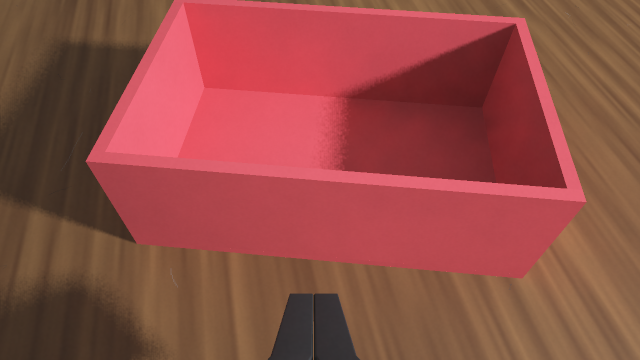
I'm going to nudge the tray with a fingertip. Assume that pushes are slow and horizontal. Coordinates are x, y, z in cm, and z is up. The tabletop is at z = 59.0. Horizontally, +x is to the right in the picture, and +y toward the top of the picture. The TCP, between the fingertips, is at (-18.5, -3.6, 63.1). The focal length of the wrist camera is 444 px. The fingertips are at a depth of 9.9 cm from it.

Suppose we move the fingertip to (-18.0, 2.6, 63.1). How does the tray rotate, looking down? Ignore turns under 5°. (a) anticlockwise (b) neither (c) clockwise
b

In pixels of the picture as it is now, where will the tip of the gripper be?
(329, 138)

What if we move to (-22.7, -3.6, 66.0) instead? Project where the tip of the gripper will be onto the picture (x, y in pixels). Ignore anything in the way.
(63, 282)
